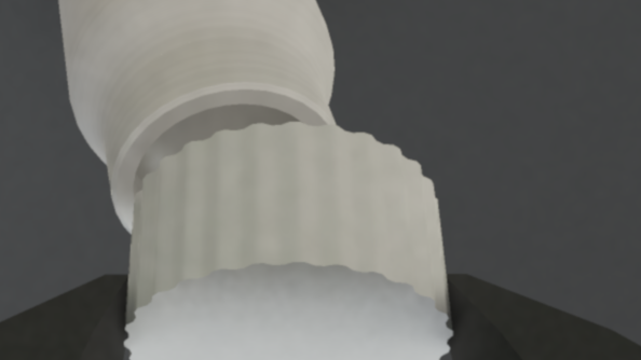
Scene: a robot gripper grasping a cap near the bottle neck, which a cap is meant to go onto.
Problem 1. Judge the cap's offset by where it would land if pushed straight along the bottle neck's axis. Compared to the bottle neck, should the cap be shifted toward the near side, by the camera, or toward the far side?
Toward the far side, 2.5 mm.
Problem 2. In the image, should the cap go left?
Yes
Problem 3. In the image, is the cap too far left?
No
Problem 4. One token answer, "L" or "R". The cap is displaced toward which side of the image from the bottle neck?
R
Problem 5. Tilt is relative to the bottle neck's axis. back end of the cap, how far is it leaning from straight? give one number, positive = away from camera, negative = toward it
+10°
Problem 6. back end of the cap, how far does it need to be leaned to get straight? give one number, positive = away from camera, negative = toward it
-10°
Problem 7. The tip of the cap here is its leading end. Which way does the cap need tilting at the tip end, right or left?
Left
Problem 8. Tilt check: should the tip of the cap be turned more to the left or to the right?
left
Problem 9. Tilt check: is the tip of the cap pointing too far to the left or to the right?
right
